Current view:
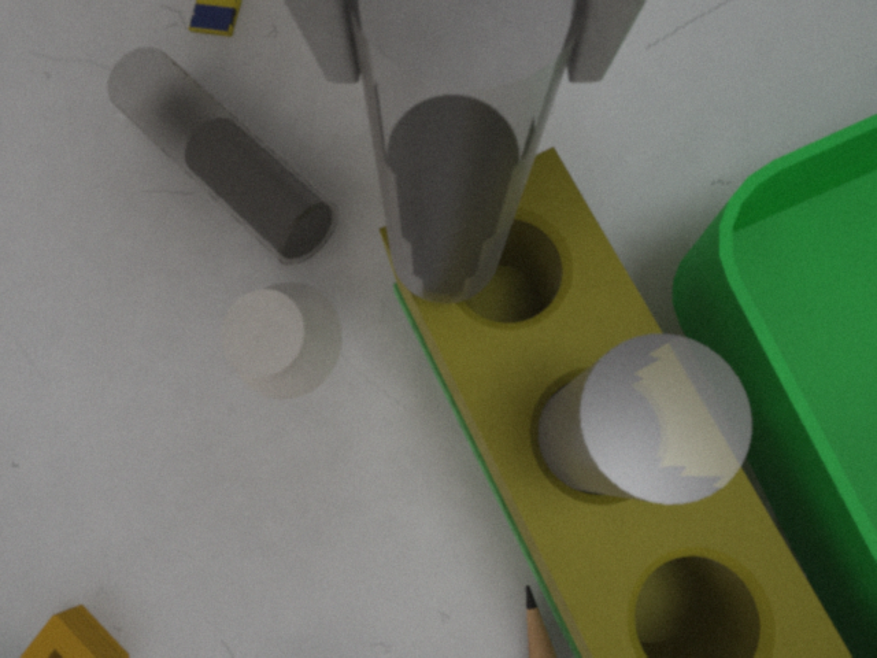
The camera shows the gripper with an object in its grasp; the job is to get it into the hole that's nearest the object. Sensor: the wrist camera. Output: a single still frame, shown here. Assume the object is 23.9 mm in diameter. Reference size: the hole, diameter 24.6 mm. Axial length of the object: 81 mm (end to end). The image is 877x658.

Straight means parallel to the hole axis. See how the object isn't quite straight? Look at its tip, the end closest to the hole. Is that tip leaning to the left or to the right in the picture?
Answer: Left
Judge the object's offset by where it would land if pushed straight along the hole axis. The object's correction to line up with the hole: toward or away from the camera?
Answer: Toward
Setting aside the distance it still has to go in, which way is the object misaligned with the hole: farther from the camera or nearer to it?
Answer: Farther
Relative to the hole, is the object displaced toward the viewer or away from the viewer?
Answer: Away from the viewer
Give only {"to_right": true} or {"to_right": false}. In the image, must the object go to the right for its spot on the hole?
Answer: {"to_right": true}
